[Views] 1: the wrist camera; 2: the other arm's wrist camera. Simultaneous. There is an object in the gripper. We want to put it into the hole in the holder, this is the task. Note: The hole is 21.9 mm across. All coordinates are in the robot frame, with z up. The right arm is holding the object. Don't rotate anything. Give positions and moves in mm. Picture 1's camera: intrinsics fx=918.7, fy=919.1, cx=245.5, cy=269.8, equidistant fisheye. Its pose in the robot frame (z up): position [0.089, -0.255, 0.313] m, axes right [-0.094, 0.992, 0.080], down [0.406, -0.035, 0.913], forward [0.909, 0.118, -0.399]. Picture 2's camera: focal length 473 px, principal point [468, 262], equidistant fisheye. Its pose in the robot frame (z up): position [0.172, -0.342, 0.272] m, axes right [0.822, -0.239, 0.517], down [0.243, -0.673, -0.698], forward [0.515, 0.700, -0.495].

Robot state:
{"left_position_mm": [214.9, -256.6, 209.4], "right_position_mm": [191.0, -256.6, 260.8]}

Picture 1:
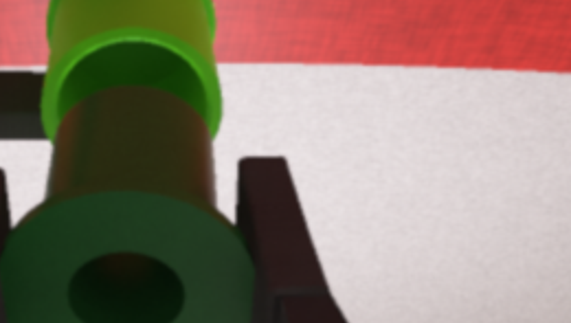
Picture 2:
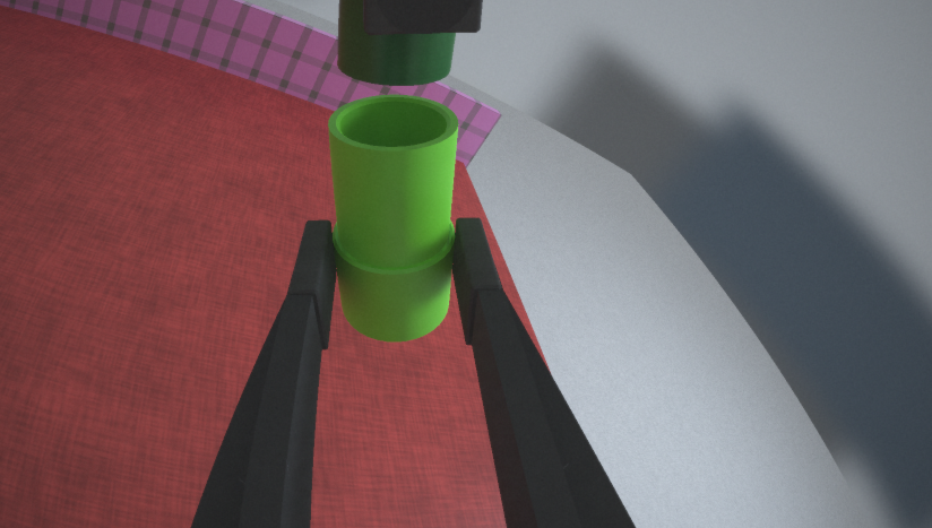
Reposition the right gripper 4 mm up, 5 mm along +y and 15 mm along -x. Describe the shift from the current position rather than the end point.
[-15.0, 5.0, 4.0]
